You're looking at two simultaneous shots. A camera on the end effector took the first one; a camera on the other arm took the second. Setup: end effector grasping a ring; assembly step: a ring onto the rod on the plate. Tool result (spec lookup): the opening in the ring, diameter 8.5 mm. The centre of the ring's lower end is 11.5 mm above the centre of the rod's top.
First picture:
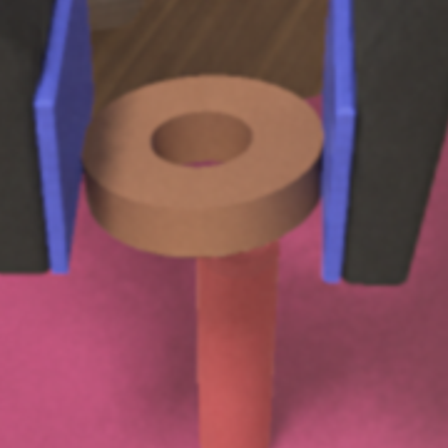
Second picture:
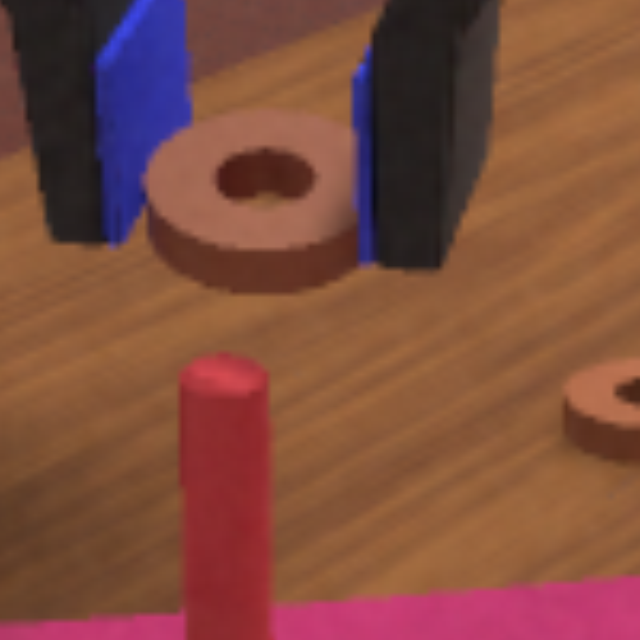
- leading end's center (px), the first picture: (204, 188)
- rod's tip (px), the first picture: (238, 238)
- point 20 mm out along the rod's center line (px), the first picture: (241, 83)
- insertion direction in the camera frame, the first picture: [0.01, 0.53, 0.85]
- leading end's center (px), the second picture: (265, 225)
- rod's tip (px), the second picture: (223, 366)
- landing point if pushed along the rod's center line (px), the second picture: (267, 351)
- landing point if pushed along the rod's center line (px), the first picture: (205, 272)
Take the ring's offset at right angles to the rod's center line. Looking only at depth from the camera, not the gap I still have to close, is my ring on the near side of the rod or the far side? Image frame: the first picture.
It's on the near side.
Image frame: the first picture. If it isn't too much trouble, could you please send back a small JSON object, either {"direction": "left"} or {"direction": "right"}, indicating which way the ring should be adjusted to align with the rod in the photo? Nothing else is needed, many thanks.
{"direction": "right"}
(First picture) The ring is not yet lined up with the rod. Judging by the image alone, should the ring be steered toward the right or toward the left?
Toward the right
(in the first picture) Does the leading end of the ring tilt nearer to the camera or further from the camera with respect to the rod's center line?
nearer
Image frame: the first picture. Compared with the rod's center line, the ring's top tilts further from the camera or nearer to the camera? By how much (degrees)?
further, 15°
